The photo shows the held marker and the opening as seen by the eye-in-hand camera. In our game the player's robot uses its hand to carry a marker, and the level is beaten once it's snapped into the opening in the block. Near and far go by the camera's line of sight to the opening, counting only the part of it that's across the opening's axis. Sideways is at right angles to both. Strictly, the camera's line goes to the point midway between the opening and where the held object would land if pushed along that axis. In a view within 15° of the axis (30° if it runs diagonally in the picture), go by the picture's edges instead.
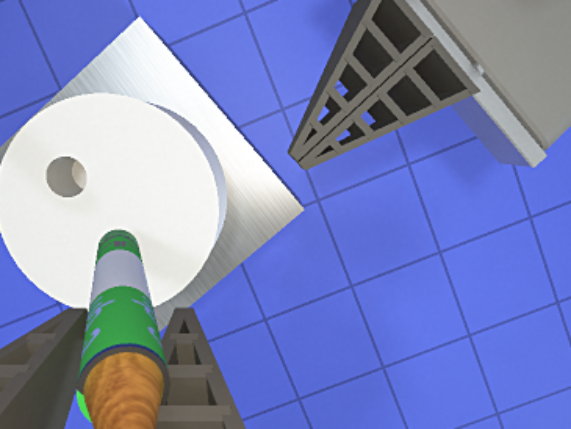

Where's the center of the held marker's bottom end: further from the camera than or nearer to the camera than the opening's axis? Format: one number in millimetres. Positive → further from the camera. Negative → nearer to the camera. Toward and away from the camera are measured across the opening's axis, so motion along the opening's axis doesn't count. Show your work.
Leading end at (118, 248), opening at (66, 177)
Gap along the axis ≈ 11.0 mm
Pushed straight in, it lands at (128, 240)
Its miss has a component of 28.7 px nearer to the camera
Scale that way ≈ 2.94 px/mm
Offset = 28.7 / 2.94 = 9.8 mm
Final answer: -9.8
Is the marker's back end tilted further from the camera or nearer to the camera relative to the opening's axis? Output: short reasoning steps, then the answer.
Leading end at (118, 248)
50 mm back along its center line: (120, 293)
If it were straight, that would be at (50, 297)
The difference has a component of 60.2 px nearer to the camera
At about 4.43 px/mm, that's 60.2 / 4.43 = 13.6 mm
Its back end leans asin(13.6 / 50) = 16° that way, so its leading end points further from the camera
Final answer: nearer
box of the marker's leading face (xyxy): [101, 232, 135, 263]
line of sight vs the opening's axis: 22 deg
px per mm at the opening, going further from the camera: 3.0
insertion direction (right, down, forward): [0.00, -0.16, 0.99]
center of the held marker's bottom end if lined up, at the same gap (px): (52, 179)
